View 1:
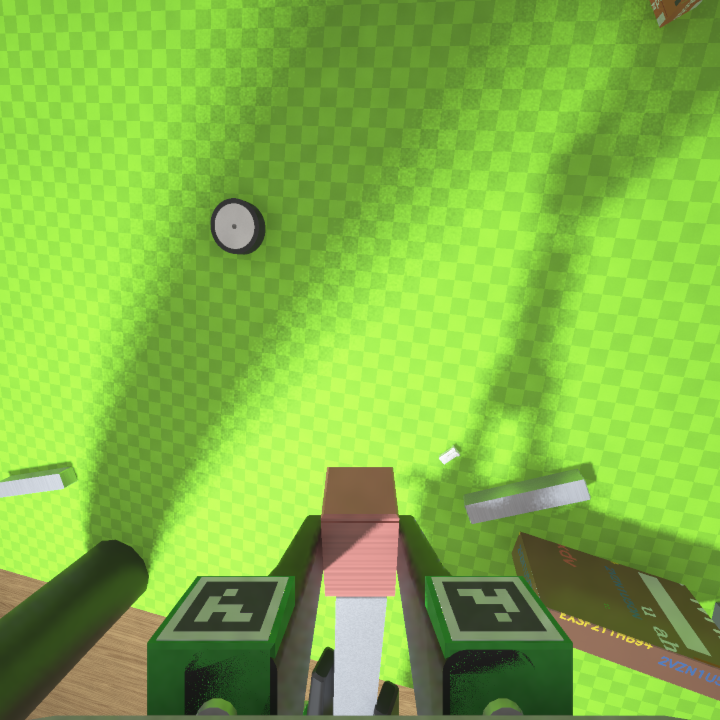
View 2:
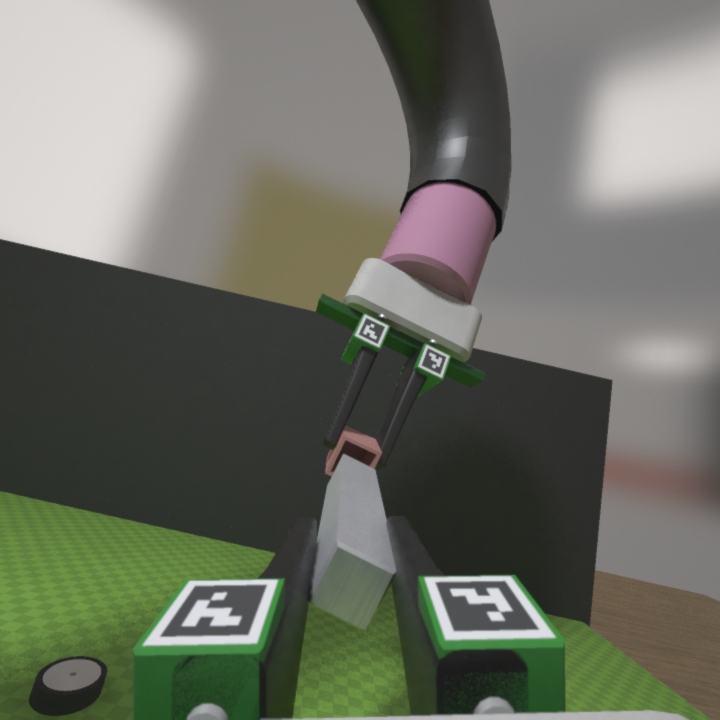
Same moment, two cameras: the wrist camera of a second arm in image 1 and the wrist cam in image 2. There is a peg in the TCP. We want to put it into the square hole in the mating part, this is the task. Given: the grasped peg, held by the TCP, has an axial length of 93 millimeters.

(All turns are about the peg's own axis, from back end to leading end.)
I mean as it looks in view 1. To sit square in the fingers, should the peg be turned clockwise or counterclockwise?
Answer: Clockwise
